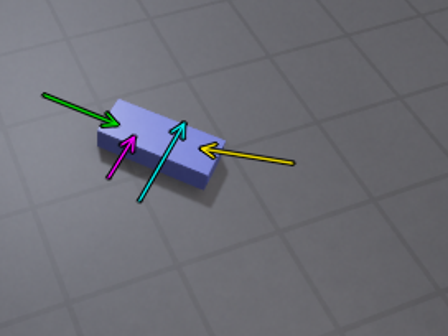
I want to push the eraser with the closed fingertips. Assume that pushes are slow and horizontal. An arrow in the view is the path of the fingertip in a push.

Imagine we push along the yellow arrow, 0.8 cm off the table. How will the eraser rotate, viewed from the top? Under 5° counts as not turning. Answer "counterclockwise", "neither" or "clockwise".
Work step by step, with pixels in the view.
The push goes from [292, 163] to [201, 148].
In the view, it goes mostly left.
The center of mass is at [160, 143].
The push's line passes through the center of mass.
Pushing left, through the center of mass, slides it with almost no turn.
Answer: neither
